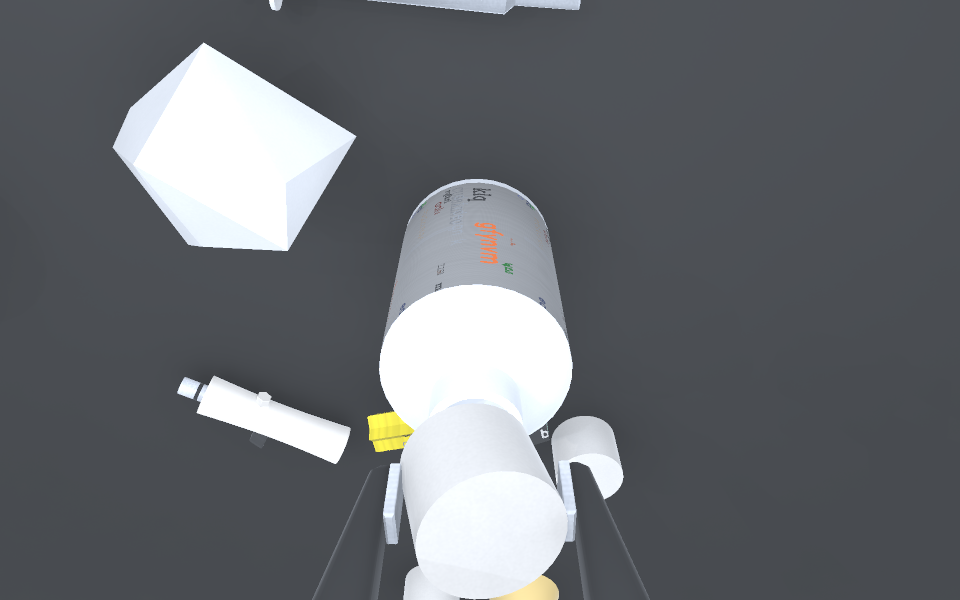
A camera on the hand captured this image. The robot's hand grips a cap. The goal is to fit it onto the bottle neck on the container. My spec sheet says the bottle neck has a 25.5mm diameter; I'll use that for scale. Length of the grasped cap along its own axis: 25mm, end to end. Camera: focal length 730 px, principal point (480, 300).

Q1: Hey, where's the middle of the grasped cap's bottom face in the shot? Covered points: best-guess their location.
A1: (466, 461)
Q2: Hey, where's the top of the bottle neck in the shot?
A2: (475, 429)
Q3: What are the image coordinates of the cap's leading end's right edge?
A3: (530, 454)
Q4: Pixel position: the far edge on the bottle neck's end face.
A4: (474, 463)
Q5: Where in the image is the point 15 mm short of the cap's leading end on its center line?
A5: (481, 504)
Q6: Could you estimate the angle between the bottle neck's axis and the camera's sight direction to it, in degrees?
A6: 41
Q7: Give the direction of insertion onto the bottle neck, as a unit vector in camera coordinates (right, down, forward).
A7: [0.00, -0.51, 0.86]
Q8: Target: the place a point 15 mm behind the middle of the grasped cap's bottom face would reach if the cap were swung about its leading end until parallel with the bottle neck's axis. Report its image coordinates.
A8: (465, 514)
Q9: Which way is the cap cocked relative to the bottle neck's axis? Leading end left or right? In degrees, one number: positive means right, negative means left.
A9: -12
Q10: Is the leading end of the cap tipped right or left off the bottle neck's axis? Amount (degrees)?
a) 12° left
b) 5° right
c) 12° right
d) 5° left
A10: a
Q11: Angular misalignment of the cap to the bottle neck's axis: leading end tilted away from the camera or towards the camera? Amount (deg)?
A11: 9° away
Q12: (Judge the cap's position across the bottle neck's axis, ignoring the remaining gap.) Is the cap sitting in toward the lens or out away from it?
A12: in
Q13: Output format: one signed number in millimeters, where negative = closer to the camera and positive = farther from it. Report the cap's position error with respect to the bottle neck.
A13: -18.2
